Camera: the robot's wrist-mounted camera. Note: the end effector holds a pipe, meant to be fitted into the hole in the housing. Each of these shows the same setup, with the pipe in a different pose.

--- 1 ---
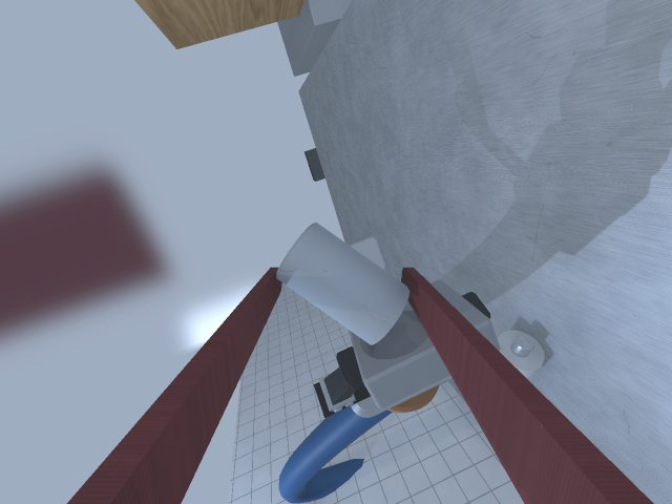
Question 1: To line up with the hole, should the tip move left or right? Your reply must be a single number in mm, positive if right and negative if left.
0
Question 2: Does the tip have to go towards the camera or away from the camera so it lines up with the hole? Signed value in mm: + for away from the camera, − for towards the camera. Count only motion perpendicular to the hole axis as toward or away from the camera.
2
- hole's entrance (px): [394, 329]
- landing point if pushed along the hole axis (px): [396, 331]
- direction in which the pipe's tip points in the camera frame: [0.82, 0.58, -0.01]

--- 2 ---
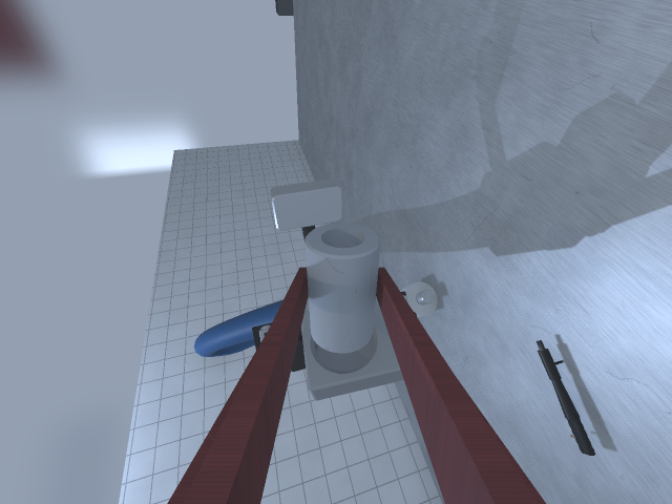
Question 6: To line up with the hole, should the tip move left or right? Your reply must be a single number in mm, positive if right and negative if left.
0
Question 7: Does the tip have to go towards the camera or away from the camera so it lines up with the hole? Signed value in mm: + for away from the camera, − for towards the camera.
0
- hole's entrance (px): [343, 339]
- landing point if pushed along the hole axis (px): [343, 339]
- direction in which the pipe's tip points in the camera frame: [0.00, 0.86, 0.50]

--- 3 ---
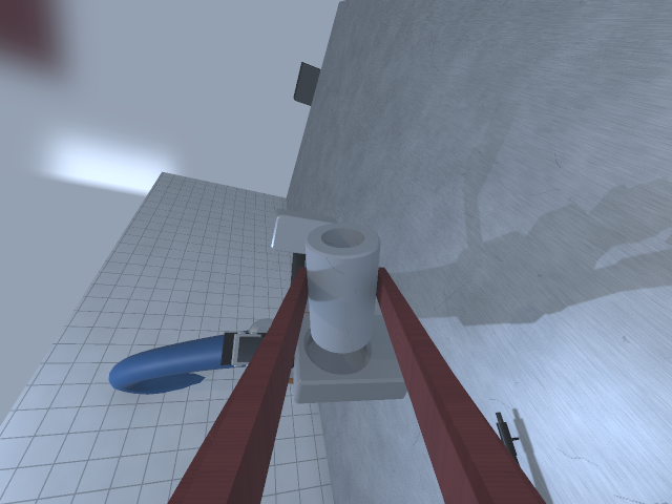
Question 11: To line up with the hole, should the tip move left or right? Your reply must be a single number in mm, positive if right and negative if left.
0
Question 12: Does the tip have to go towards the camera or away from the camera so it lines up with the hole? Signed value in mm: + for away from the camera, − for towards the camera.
0
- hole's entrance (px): [338, 343]
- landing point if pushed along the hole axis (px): [337, 343]
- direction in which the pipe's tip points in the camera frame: [0.00, 0.86, 0.50]

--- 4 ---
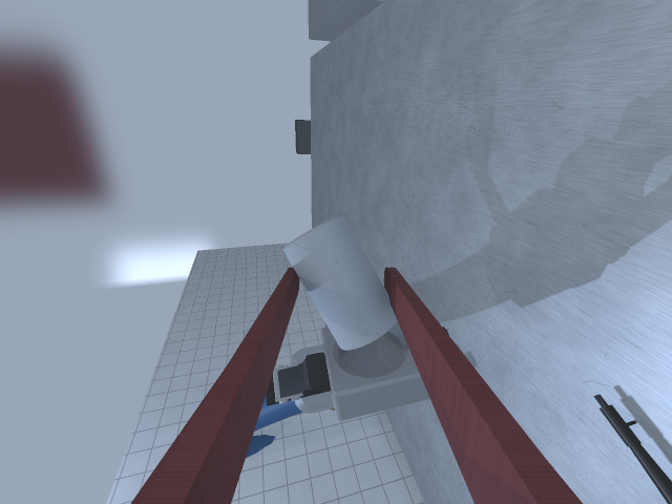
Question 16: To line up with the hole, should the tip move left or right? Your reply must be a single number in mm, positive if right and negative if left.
-1
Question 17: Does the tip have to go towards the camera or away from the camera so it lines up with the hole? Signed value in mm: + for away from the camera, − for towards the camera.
2
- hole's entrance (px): [369, 347]
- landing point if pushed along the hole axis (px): [371, 350]
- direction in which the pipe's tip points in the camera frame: [0.50, 0.87, 0.04]

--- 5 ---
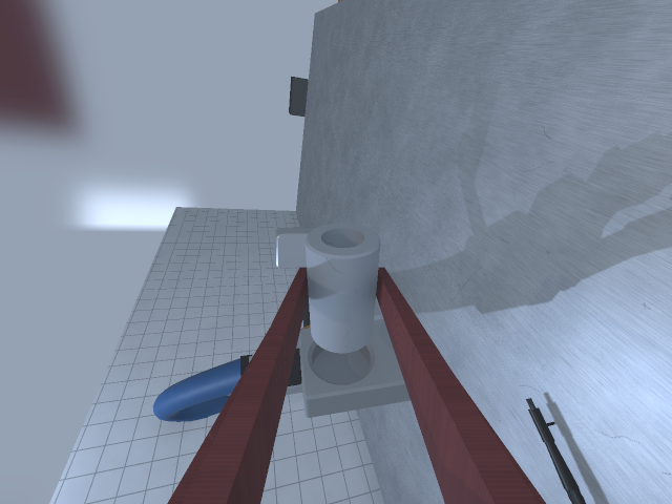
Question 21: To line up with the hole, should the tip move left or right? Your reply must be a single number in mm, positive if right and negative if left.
0
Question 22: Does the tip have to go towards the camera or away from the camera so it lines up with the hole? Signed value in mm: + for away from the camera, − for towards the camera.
0
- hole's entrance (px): [341, 354]
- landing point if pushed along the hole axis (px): [341, 354]
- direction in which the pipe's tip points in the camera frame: [0.00, 0.86, 0.50]

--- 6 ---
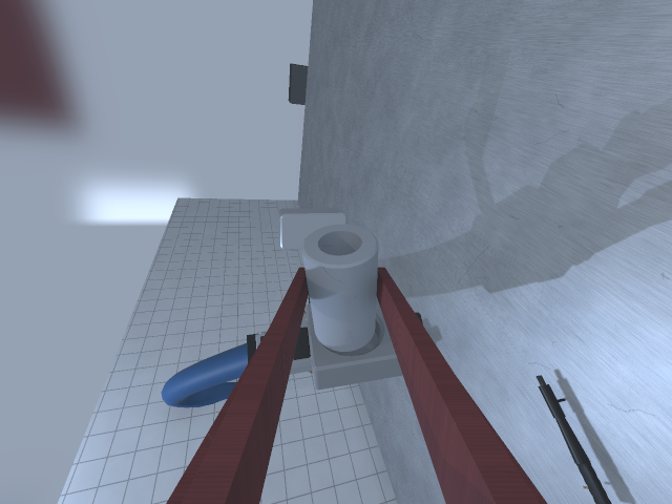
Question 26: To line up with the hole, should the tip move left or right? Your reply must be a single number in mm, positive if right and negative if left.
3
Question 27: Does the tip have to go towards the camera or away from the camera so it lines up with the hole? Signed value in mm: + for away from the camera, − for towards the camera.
2
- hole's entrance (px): [350, 327]
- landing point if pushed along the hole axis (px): [344, 330]
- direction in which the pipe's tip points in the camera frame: [0.06, 0.81, 0.59]

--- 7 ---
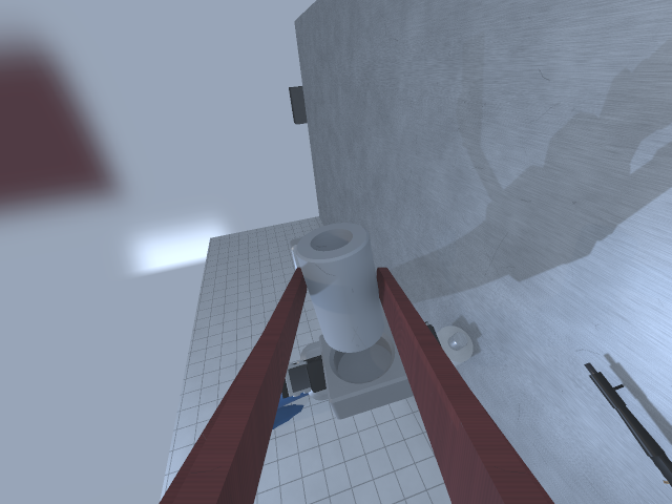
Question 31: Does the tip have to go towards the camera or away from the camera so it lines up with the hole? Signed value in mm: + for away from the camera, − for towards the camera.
0
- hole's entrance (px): [361, 352]
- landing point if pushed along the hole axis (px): [361, 353]
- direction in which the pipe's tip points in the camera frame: [0.21, 0.84, 0.51]

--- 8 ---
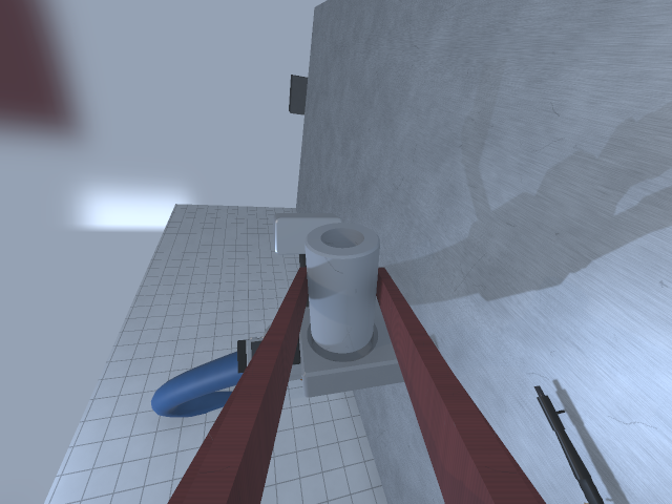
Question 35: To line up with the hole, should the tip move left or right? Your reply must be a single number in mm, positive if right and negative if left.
0
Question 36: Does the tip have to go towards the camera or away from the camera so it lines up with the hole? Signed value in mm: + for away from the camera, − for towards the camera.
0
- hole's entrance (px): [342, 332]
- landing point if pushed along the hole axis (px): [341, 332]
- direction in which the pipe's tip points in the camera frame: [0.01, 0.86, 0.50]
